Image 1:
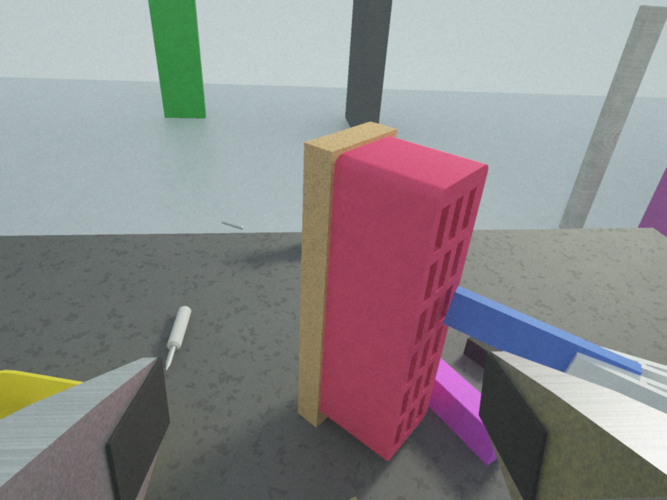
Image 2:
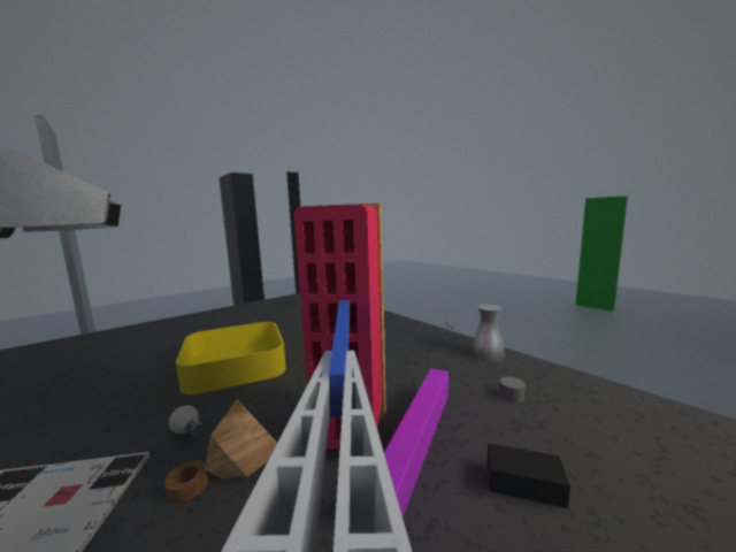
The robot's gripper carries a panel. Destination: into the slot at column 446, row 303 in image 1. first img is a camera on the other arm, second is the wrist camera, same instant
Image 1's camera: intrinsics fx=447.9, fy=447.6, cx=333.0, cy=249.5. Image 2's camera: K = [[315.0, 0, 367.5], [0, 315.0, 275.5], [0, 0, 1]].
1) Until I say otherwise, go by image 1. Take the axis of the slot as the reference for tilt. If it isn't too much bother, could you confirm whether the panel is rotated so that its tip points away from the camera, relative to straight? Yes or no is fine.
No
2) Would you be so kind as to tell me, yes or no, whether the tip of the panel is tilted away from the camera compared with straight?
No
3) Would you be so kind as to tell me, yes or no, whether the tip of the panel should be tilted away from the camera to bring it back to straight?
Yes
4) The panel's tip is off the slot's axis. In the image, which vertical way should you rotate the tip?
Up
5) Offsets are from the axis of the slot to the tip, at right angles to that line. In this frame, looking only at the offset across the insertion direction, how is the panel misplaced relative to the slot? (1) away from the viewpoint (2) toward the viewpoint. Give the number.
2
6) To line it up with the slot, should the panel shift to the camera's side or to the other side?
the other side
